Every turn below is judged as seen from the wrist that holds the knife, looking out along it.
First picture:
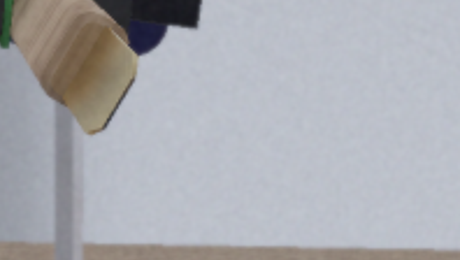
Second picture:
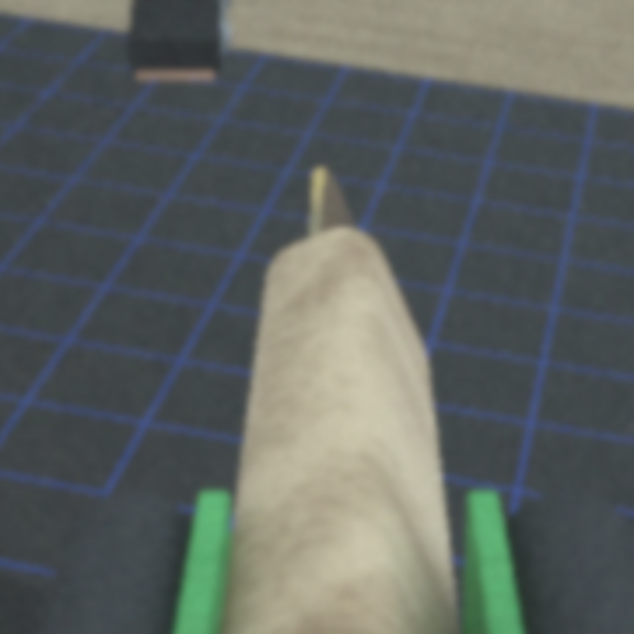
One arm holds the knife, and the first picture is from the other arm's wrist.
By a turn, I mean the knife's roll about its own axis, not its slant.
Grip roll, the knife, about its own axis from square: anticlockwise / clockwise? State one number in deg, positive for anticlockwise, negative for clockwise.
24
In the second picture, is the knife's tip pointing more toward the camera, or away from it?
Away
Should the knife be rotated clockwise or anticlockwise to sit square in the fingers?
Clockwise
